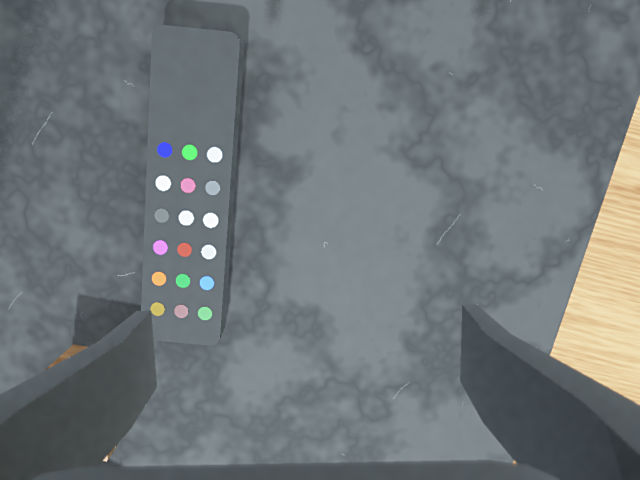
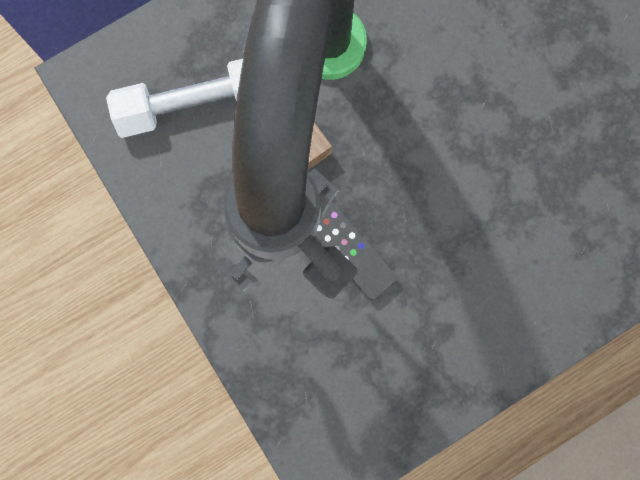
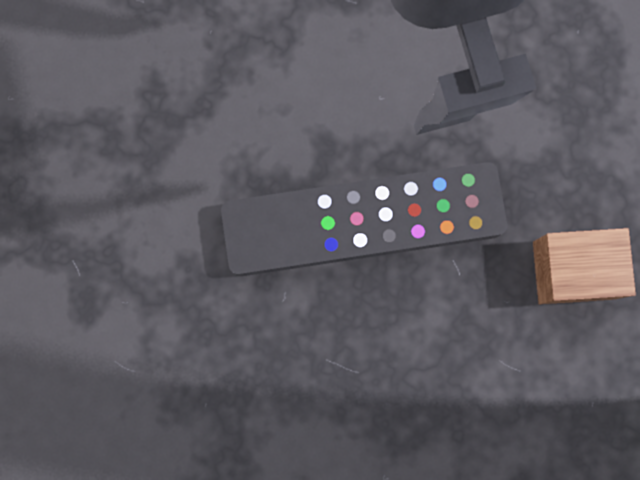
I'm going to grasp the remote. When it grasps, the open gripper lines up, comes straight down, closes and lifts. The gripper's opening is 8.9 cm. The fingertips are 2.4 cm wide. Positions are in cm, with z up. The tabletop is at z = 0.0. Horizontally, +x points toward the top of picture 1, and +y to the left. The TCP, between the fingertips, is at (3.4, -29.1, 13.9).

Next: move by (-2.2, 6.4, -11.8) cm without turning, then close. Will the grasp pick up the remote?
No.

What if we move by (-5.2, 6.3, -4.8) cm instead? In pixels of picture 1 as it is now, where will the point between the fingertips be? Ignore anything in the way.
(147, 429)

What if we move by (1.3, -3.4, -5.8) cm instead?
(400, 258)
